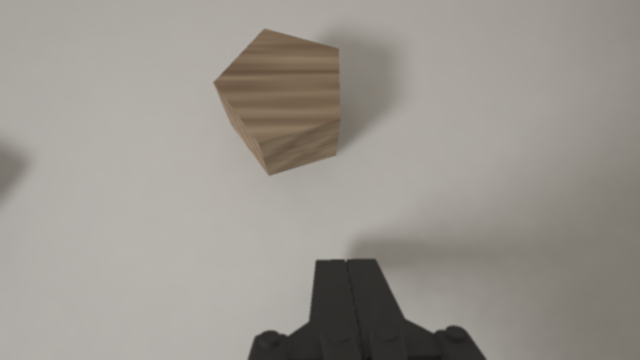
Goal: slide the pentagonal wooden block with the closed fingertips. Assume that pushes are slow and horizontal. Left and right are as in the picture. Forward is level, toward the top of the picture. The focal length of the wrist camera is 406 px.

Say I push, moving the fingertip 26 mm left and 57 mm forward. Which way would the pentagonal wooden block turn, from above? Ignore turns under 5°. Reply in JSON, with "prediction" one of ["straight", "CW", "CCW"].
{"prediction": "CW"}

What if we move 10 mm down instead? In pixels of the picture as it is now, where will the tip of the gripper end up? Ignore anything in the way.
(343, 277)

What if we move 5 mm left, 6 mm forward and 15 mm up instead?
(333, 248)

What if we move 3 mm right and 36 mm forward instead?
(352, 171)

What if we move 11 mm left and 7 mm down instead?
(312, 276)

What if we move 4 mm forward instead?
(345, 261)
